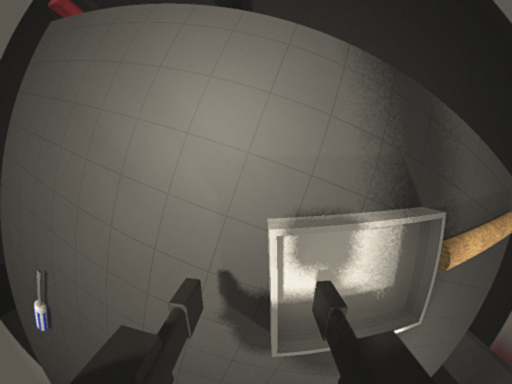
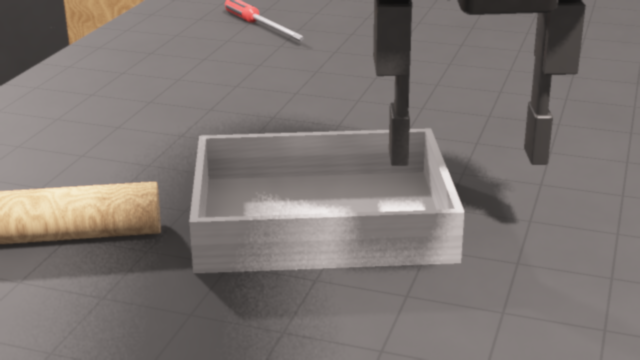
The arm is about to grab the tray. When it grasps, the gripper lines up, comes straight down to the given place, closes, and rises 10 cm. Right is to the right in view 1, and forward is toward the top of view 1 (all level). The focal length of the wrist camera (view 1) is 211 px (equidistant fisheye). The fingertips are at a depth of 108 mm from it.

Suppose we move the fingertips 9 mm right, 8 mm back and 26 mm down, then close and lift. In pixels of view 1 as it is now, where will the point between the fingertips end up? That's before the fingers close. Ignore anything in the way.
(272, 287)

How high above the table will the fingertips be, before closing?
17 mm

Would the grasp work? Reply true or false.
true

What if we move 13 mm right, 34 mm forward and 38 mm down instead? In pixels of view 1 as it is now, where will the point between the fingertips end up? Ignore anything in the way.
(277, 224)

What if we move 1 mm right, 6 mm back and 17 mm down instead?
(259, 290)
